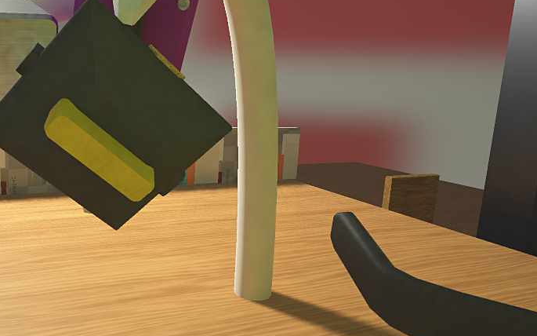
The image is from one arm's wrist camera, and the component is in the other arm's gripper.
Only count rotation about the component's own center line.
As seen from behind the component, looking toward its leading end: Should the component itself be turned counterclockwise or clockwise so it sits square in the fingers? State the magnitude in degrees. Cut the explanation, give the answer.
Clockwise, 32°
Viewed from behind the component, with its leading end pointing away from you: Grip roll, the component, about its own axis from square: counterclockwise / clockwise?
Counterclockwise
